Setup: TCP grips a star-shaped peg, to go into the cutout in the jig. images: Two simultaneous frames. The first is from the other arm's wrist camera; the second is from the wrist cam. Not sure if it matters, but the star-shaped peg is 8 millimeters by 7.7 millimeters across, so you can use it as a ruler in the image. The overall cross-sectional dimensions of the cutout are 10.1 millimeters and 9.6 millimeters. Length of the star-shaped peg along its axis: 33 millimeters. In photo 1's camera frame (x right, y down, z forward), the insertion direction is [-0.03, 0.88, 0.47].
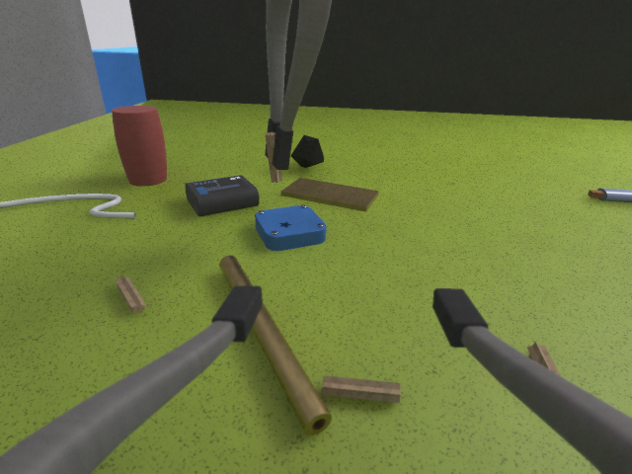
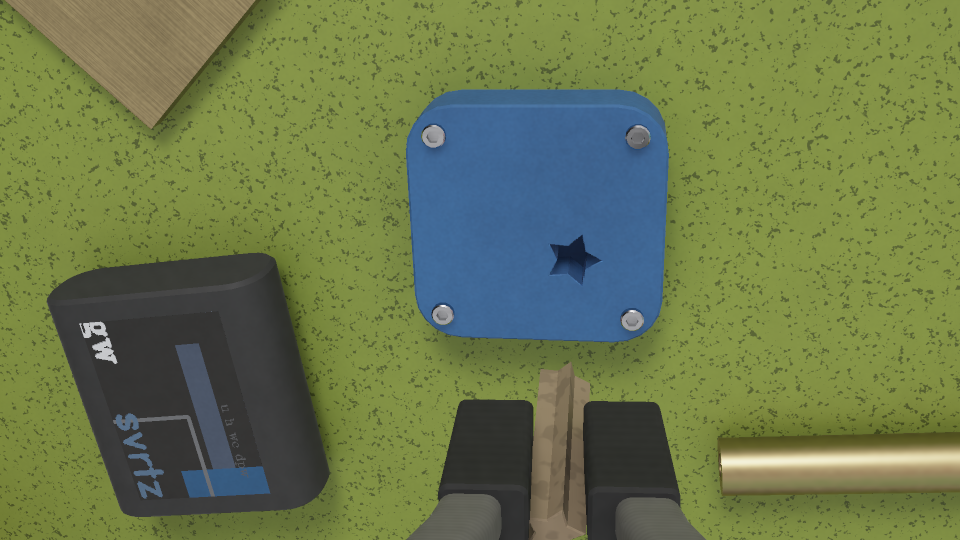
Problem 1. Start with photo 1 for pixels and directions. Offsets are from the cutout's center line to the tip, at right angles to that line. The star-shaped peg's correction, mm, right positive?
5.6 mm
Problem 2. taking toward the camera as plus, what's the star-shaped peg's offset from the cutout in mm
+1.9 mm
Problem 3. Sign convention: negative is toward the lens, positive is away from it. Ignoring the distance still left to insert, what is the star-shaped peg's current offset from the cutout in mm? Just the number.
-1.9
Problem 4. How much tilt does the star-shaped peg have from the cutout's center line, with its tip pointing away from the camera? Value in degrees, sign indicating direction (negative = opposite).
+2.7
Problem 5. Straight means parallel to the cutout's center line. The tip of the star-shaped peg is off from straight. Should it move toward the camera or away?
toward
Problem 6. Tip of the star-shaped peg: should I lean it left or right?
Left.
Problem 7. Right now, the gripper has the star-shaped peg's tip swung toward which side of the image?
Right
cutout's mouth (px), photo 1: (285, 224)
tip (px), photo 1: (276, 180)
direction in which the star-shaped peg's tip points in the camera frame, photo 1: [0.06, 0.85, 0.52]
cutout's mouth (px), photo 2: (572, 260)
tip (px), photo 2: (562, 381)
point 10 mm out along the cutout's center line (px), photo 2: (570, 282)
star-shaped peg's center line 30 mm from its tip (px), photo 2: (553, 517)
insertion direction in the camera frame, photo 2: [0.13, -0.40, 0.91]
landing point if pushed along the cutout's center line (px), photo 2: (573, 289)
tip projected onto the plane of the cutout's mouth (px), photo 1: (277, 225)
